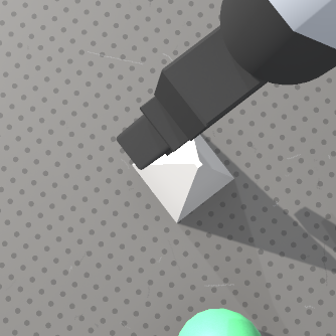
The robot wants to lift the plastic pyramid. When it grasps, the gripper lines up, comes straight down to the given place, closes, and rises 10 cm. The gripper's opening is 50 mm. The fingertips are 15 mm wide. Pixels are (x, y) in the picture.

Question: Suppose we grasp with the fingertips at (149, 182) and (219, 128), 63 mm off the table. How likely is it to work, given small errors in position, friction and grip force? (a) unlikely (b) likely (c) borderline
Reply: b
